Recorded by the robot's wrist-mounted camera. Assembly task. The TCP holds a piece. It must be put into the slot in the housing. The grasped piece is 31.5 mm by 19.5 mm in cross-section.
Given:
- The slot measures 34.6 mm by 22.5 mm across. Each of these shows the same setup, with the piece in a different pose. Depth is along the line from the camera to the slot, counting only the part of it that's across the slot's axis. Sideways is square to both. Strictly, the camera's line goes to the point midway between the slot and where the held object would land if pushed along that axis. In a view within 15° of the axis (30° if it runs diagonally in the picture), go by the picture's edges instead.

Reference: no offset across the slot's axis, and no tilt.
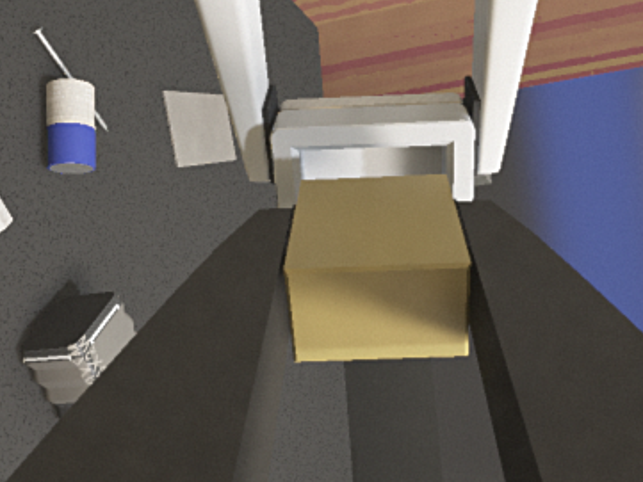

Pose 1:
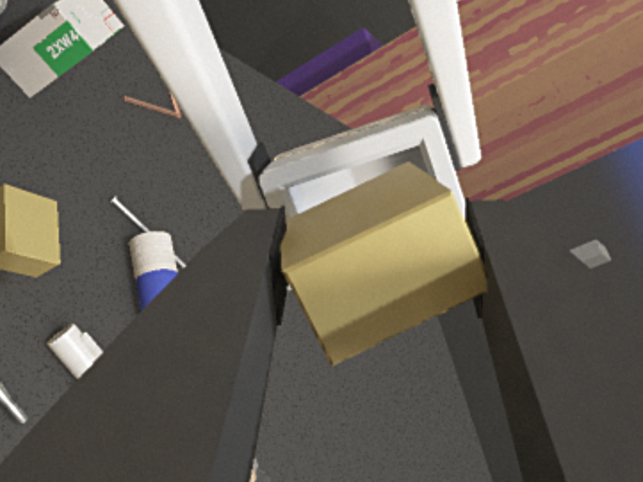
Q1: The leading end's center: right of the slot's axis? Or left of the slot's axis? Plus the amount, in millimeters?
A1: 0 mm
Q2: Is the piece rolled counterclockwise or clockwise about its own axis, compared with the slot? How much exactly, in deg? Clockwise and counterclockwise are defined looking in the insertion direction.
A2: 5 deg counterclockwise
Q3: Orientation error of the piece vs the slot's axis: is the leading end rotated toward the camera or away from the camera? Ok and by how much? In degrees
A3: 6 deg away
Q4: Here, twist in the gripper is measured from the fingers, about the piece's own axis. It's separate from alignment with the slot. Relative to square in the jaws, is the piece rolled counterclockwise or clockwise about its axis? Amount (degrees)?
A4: 22 deg counterclockwise
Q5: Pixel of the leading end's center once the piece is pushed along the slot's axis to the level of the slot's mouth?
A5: (366, 208)
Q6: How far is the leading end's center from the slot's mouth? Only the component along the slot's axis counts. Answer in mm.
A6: 18 mm

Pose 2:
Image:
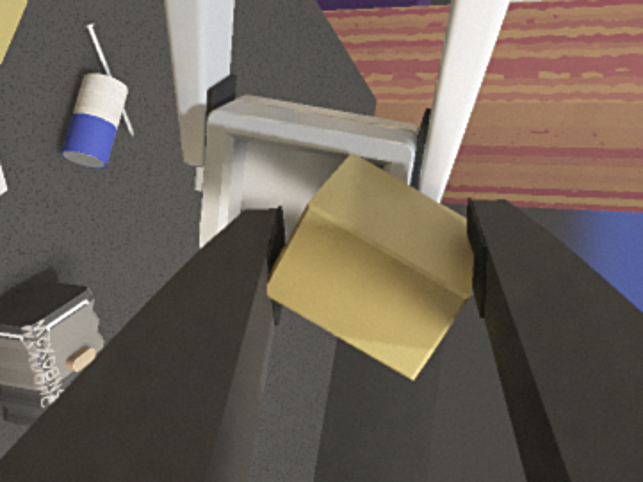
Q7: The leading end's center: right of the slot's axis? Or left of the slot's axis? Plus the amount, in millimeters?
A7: 21 mm right
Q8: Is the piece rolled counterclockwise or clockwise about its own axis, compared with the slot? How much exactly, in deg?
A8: 20 deg clockwise
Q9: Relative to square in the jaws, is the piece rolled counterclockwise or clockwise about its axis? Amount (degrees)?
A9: 31 deg clockwise
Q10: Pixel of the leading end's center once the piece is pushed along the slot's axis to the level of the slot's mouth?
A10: (393, 222)
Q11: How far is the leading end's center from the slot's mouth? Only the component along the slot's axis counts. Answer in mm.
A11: 1 mm

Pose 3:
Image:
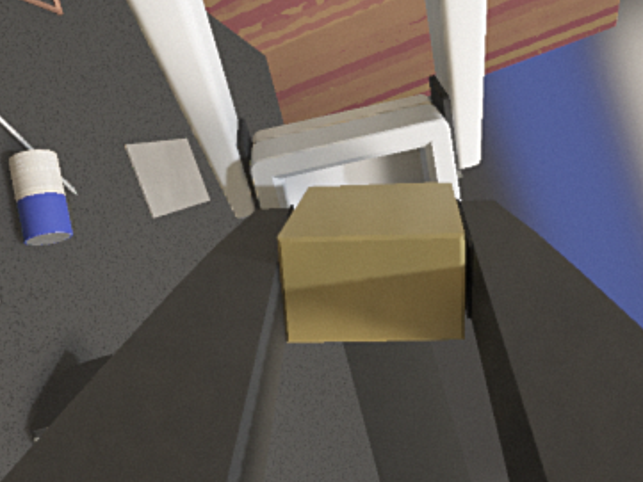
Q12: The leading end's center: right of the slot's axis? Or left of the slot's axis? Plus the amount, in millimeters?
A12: 3 mm right
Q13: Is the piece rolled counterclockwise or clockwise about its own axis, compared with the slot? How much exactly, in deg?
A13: 9 deg clockwise
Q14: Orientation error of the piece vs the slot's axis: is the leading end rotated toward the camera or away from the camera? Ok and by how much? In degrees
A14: 11 deg away
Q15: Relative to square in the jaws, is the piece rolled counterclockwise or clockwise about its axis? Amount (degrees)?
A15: 0 deg
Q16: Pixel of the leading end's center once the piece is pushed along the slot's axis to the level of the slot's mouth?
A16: (375, 206)
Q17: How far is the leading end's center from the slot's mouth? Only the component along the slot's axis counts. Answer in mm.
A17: 11 mm

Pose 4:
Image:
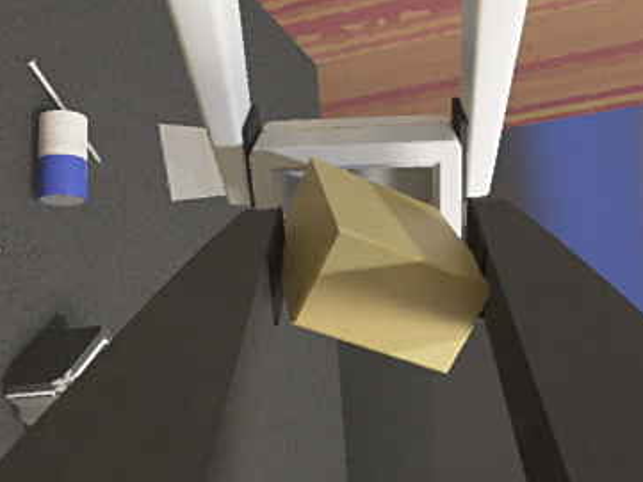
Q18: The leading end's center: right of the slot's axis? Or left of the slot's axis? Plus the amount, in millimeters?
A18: 0 mm
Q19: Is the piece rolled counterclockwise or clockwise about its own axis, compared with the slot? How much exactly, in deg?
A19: 28 deg clockwise
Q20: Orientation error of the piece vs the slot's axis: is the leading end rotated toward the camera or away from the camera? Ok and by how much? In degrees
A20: 1 deg away
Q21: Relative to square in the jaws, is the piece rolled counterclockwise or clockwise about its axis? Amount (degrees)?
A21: 28 deg clockwise
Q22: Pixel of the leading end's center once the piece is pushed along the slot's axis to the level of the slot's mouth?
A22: (357, 214)
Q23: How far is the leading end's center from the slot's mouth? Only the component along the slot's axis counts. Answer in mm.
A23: 4 mm

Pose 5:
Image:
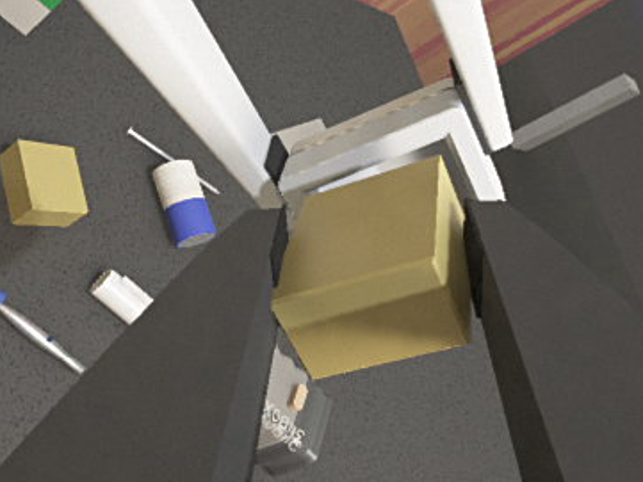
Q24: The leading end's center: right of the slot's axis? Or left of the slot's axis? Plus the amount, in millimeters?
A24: 2 mm left
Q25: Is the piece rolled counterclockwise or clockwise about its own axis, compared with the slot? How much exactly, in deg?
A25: 3 deg clockwise
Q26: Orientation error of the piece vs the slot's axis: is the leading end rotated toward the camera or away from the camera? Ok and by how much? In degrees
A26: 2 deg toward
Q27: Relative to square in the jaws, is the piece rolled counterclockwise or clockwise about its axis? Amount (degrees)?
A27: 20 deg counterclockwise
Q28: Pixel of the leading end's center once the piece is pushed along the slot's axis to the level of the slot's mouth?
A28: (388, 193)
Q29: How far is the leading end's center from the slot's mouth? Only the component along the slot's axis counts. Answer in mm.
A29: 9 mm

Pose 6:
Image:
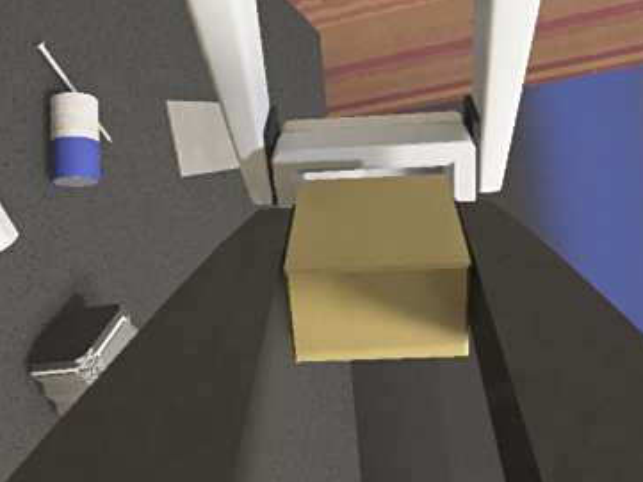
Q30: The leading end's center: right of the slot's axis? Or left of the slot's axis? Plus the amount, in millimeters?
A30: 0 mm
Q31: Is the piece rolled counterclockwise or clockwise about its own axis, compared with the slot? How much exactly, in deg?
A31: 1 deg clockwise
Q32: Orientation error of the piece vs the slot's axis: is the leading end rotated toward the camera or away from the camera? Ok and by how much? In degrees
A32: 0 deg
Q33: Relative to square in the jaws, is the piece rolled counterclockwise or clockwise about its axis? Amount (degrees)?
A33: 0 deg
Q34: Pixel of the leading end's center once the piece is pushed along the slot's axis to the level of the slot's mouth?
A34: (374, 197)
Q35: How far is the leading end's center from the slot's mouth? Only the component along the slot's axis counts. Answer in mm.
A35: 10 mm
